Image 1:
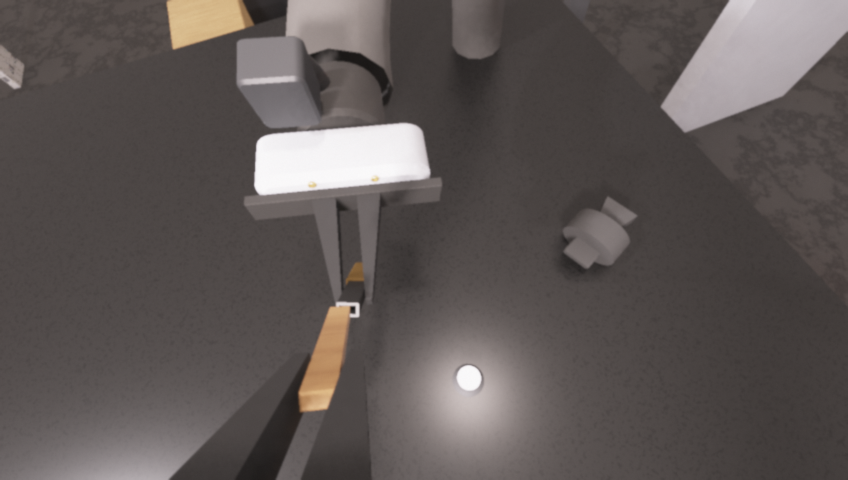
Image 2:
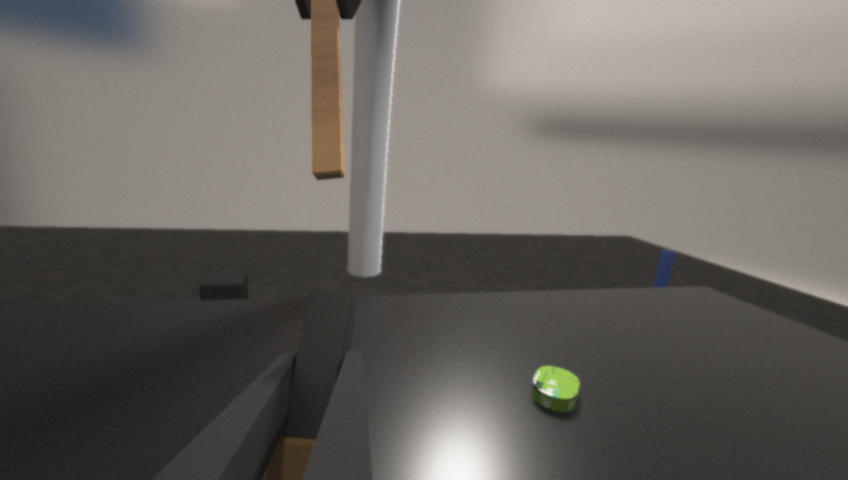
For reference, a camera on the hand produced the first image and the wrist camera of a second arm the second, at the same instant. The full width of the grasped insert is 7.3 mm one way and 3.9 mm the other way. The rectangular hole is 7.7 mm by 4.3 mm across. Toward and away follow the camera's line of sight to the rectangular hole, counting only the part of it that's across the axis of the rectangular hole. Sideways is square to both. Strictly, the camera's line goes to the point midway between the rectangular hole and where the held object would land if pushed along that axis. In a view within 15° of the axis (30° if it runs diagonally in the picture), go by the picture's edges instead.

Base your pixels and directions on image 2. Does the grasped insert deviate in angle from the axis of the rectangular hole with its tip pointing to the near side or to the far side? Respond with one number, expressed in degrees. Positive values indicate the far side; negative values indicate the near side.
+5
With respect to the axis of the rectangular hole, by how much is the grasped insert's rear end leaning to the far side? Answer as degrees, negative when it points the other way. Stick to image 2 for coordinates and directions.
-5
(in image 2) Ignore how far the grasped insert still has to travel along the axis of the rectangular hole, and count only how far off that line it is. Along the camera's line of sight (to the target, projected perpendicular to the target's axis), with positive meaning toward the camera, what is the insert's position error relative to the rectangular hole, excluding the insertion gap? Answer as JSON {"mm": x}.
{"mm": 9.3}
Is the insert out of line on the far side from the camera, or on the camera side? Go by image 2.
On the camera side, 9.3 mm.
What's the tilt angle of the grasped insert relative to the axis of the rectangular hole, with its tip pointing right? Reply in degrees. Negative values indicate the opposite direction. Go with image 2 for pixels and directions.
+10
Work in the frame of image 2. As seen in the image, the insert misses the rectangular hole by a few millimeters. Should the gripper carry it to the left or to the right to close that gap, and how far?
To the right, 6.3 mm
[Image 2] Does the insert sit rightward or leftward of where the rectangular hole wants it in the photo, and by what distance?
Leftward, 6.3 mm
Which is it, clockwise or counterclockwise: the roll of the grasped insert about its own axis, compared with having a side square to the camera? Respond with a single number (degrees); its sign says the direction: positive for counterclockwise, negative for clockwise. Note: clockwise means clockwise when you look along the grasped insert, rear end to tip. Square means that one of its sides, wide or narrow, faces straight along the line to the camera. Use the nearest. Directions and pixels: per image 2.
-15
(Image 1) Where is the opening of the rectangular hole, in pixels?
(347, 309)
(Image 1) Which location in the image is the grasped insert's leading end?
(340, 311)
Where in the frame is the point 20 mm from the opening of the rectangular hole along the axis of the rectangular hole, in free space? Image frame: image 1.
(339, 328)
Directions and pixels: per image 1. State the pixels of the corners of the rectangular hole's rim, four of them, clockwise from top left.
(339, 305), (355, 305), (355, 314), (339, 313)
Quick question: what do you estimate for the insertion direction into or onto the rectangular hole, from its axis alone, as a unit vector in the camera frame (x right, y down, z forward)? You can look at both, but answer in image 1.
[-0.02, -0.21, 0.98]
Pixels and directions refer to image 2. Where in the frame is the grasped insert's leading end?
(328, 176)
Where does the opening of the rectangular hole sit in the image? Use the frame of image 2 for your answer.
(333, 295)
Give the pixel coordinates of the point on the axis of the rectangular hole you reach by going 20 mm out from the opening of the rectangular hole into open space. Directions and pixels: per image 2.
(345, 223)
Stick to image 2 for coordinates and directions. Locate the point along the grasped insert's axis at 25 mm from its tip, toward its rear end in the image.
(327, 93)
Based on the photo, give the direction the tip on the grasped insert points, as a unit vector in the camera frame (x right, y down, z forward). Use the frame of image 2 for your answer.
[0.09, 0.95, -0.29]
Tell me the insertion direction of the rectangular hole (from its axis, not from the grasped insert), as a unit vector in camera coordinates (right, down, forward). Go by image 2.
[-0.06, 0.91, -0.42]
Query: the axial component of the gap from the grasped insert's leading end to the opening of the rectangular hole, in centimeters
2.77
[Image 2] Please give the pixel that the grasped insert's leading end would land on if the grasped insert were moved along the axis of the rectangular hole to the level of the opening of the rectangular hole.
(308, 280)
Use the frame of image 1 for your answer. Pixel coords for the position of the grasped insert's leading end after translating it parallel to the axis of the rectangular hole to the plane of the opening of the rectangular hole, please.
(352, 287)
